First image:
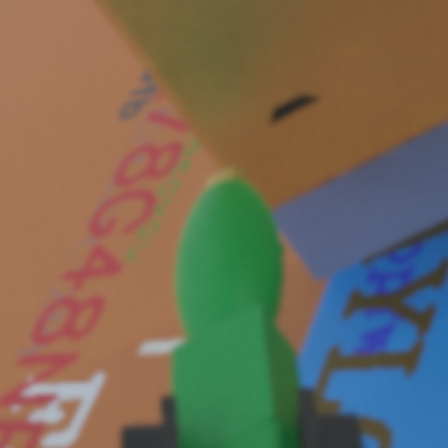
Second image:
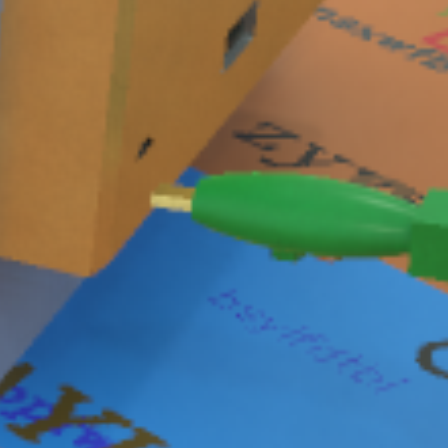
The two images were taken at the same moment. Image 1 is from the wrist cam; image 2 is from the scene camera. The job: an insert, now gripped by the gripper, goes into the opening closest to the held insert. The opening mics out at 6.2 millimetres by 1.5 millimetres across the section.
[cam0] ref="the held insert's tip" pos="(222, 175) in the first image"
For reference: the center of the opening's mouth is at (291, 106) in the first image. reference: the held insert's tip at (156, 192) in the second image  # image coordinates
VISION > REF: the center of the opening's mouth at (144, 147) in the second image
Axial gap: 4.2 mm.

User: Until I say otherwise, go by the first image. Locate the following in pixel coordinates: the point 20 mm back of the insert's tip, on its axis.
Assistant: (230, 295)

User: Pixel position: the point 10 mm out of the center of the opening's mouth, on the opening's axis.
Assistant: (300, 165)

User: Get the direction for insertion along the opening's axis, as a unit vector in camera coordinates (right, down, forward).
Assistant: [-0.03, -0.54, 0.84]

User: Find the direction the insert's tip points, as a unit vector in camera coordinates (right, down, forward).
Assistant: [-0.01, -0.48, 0.88]

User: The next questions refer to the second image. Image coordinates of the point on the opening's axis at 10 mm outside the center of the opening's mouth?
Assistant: (234, 167)

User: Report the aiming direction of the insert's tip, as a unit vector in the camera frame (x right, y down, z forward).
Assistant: [-0.92, -0.15, 0.36]

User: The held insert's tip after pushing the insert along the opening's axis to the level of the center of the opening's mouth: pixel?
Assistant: (117, 183)

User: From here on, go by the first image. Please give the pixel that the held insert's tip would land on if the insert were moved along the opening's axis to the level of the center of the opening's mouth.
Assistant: (220, 150)

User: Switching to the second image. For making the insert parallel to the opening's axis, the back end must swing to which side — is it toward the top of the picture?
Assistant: no

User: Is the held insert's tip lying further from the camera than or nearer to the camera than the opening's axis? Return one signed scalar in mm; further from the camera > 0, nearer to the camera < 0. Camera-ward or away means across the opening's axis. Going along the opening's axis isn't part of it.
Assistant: -7.7

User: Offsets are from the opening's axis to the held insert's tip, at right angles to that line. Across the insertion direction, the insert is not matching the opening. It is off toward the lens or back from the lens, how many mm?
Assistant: Toward the lens, 7.7 mm.
